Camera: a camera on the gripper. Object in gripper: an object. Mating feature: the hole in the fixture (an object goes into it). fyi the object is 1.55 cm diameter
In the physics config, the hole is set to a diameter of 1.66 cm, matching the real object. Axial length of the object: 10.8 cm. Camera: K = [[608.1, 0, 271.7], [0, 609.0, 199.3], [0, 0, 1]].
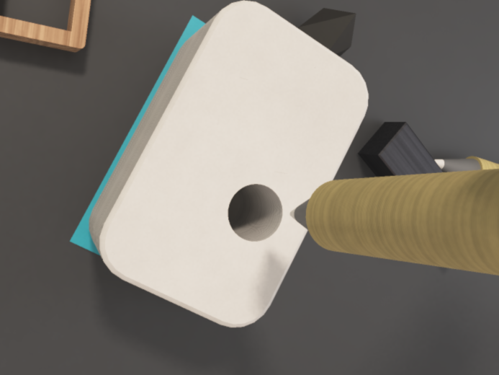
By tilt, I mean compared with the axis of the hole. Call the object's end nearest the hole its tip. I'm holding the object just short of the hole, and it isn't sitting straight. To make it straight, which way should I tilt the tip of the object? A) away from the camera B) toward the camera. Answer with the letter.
A

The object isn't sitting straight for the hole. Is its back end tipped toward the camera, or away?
Away

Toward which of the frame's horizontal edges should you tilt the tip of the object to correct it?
Toward the top edge

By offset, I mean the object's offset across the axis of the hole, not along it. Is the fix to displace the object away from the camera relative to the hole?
No

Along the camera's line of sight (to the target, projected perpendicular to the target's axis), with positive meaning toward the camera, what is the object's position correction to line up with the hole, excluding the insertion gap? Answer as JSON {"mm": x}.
{"mm": 2}

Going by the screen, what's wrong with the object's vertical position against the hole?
It's high

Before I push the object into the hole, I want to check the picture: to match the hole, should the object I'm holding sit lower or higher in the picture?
lower

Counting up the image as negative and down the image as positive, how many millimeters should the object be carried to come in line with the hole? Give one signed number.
+2 mm
